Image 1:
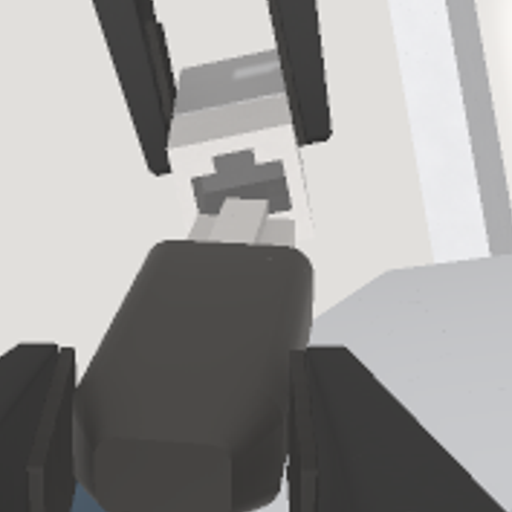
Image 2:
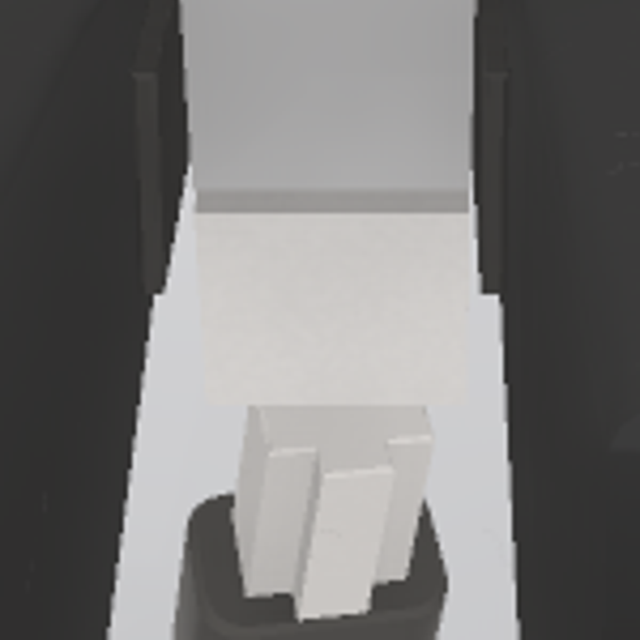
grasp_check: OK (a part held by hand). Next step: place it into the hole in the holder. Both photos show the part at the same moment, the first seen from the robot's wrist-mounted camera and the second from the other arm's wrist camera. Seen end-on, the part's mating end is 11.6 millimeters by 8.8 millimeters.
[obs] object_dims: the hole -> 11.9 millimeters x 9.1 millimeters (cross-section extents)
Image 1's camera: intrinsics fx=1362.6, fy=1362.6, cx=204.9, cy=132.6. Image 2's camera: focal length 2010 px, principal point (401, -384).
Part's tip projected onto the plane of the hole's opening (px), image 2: (341, 280)
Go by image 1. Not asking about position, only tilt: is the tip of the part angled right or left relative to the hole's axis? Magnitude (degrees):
8° right
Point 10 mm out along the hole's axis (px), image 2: (341, 414)
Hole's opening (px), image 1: (241, 194)
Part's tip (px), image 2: (343, 405)
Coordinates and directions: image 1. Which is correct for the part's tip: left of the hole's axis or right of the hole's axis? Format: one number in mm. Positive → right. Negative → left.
0
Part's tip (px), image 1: (246, 242)
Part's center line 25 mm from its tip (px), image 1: (216, 329)
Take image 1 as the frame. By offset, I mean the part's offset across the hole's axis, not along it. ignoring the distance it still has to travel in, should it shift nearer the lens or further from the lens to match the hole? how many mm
nearer the lens, 2 mm
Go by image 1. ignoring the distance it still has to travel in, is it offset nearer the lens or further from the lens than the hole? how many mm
further from the lens, 2 mm
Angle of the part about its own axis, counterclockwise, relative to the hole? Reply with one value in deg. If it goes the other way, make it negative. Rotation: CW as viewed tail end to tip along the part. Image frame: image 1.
-13
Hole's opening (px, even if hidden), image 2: (339, 308)
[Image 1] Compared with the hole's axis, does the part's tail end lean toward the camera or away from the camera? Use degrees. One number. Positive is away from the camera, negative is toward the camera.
+1
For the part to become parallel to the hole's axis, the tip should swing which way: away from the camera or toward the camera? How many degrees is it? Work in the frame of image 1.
1° away
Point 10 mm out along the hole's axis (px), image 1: (242, 218)
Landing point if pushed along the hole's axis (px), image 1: (245, 211)
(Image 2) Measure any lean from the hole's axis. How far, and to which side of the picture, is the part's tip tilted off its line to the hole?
8° to the right
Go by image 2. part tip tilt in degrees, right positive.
8
